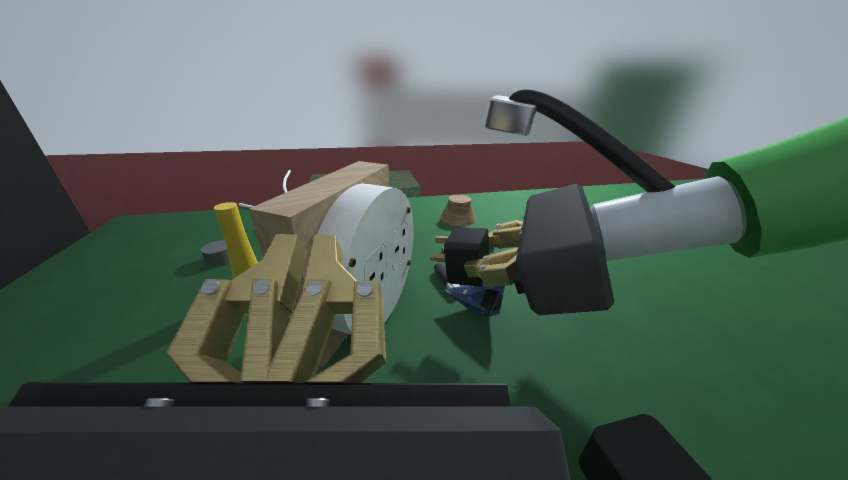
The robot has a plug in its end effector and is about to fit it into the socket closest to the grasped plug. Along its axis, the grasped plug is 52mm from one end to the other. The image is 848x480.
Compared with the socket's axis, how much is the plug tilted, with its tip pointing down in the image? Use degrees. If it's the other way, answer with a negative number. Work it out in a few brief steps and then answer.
Tip at [433, 253]
30 mm back along its center line: [462, 255]
If it were straight, that would be at [462, 259]
The difference has a component of 4.0 px up in the image
At about 1.03 px/mm, that's 4.0 / 1.03 = 3.9 mm
Its rear end leans asin(3.9 / 30) = 7° that way, so its tip points down in the image
So: 7
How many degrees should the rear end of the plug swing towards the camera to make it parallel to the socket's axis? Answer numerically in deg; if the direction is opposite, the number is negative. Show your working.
If it were straight, the plug would be seen about 75° from end-on
It's seen about 70° from end-on
Its rear end leans 75 - 70 = 5° closer to the camera, so its tip points farther from the camera
So: -5
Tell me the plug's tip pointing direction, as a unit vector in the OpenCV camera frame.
[-0.93, -0.05, 0.37]
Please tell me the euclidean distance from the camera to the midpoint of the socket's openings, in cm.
30.3 cm
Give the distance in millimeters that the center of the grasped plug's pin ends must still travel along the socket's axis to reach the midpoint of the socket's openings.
34.7 mm
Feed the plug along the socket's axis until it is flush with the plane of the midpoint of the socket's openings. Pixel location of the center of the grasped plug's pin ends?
[402, 246]
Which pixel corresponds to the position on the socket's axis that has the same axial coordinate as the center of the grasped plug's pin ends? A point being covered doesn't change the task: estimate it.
[432, 252]
